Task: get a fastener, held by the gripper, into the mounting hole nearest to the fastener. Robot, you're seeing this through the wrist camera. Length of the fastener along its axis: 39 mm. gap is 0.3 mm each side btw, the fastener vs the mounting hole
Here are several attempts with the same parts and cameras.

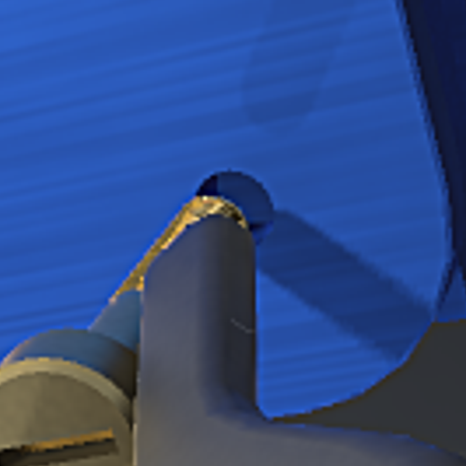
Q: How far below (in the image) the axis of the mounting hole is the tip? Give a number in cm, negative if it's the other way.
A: -0.01
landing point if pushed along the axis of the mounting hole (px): (231, 210)
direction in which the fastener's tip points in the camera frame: [0.24, -0.42, 0.88]

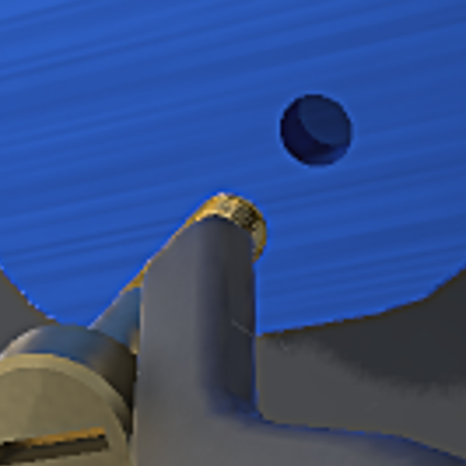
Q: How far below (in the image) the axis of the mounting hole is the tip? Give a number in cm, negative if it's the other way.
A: 0.00
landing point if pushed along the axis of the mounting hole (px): (315, 131)
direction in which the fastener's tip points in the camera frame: [0.28, -0.41, 0.87]

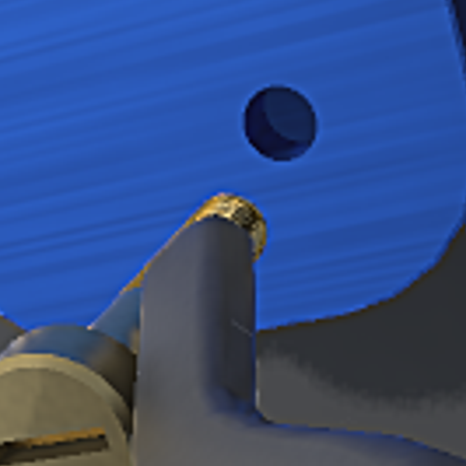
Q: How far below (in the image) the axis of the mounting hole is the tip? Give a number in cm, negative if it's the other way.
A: +0.27
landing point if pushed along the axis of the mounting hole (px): (303, 156)
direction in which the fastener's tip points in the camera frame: [0.28, -0.41, 0.87]

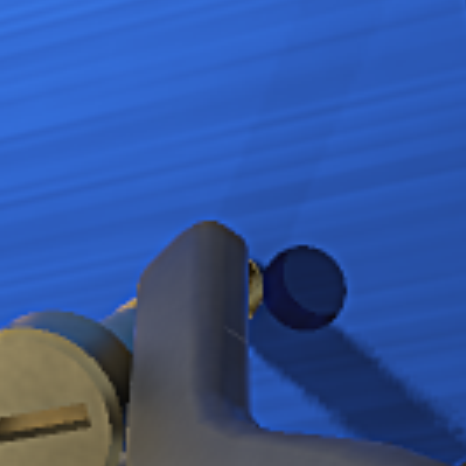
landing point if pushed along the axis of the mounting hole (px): (229, 285)
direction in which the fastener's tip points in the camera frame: [0.30, -0.27, 0.91]

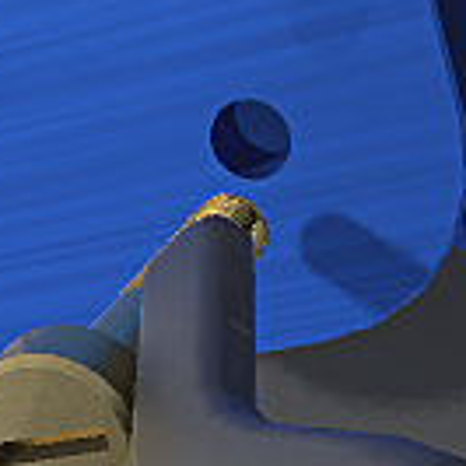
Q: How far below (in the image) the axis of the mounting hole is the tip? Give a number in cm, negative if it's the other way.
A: +0.45
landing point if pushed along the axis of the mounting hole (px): (259, 194)
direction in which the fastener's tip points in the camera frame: [0.28, -0.41, 0.87]

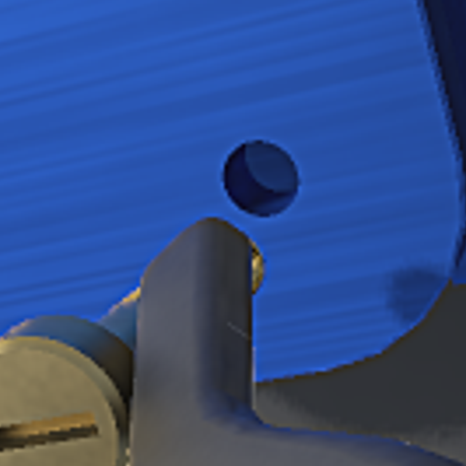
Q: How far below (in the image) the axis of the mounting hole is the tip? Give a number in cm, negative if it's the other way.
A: +0.18
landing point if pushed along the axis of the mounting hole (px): (281, 201)
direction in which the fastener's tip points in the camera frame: [0.29, -0.32, 0.90]
